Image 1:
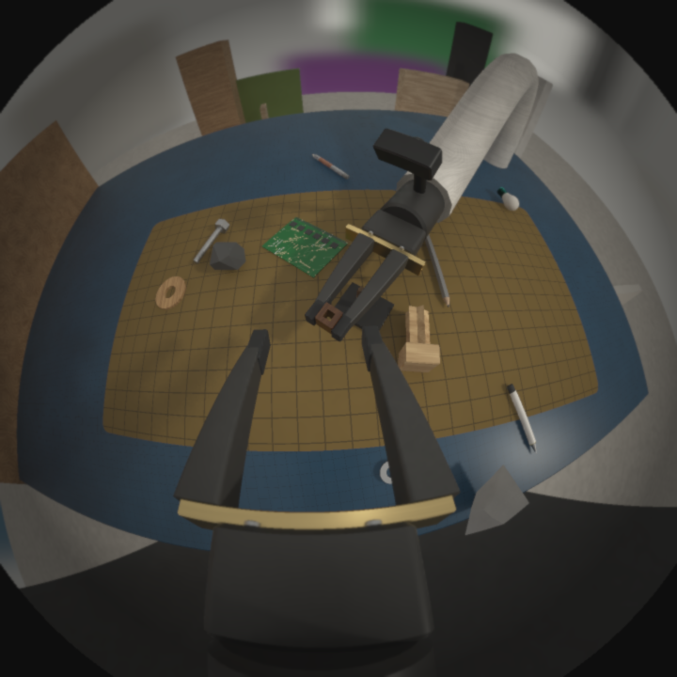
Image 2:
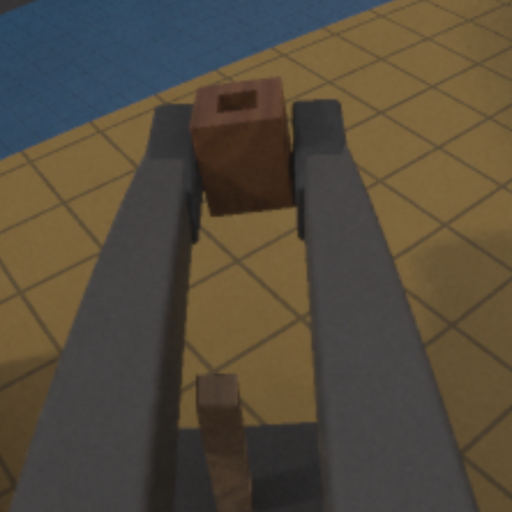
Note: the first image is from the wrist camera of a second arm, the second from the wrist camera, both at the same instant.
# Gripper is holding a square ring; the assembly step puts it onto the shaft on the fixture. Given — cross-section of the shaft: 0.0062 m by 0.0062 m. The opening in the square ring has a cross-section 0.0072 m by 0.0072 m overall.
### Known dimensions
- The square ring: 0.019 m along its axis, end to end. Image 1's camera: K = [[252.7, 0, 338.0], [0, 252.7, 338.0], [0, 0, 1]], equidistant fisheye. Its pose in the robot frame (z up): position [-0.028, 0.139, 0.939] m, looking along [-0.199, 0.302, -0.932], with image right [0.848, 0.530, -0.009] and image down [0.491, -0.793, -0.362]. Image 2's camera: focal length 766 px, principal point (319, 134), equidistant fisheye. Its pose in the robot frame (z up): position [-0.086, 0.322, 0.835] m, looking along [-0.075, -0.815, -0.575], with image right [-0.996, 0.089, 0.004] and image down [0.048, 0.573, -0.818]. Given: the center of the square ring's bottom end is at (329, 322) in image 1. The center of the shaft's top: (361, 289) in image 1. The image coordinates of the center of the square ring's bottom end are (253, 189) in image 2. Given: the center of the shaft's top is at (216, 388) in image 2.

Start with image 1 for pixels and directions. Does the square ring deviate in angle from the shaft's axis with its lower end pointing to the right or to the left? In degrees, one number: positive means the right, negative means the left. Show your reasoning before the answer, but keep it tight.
Lower end at (329, 322)
10 mm back along its center line: (329, 318)
If it were straight, that would be at (328, 316)
The difference has a component of 0.6 px to the right
At about 1.23 px/mm, that's 0.6 / 1.23 = 0.5 mm
Its top leans asin(0.5 / 10) = 3° that way, so its lower end points to the left
Final answer: -3
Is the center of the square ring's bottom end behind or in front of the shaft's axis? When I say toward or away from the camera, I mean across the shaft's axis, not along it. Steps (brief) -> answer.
Image 1: lower end at (329, 322), shaft at (361, 289)
Image 2: lower end at (253, 189), shaft at (216, 388)
Let g be the gap along the axis, d the offset away from image 1's camera, and s the offset to the right in image 1
s ≈ -27.7 mm
In image 1 it looks -31.2 mm out along the axis: 0.54 g + 0.84 d + 0.09 s = -31.2
In image 2 it looks 35.7 mm out along the axis: 0.59 g - 0.75 d - 0.3 s = 35.7
Solving: g = 1.6 mm, d = -35.2 mm
Final answer: In front
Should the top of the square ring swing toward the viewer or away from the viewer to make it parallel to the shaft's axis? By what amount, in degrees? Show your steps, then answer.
If it were straight, the square ring would be seen about 25° from end-on
It's seen about 17° from end-on
Its top leans 25 - 17 = 8° toward the viewer, so its lower end points away from the viewer
Final answer: Away, 8 degrees
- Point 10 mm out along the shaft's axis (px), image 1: (362, 283)
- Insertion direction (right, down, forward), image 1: [0.01, 0.36, 0.93]
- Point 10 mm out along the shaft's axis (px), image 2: (209, 346)
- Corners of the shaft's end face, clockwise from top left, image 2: (196, 373), (236, 371), (237, 404), (195, 406)
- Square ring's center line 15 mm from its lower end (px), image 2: (240, 119)
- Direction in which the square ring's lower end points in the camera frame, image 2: [0.11, 0.86, 0.50]
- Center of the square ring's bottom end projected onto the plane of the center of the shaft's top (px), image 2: (254, 195)
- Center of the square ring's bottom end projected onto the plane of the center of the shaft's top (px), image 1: (329, 322)
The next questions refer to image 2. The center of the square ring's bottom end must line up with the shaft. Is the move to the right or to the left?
Left
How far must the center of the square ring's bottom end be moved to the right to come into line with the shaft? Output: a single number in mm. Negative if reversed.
-9.4
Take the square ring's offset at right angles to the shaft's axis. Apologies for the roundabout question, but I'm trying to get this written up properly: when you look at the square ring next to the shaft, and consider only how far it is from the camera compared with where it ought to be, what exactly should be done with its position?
Move it closer to the camera
